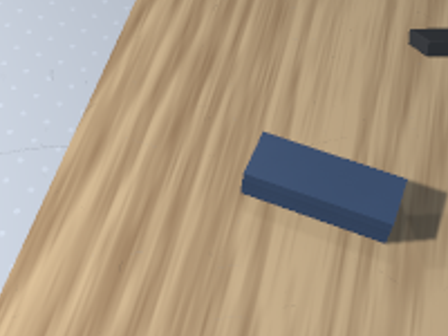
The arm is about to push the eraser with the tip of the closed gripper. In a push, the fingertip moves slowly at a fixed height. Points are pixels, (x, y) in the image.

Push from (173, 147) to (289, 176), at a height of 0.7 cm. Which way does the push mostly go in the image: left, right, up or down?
right

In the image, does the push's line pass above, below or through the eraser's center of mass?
Through it

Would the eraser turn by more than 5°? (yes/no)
no
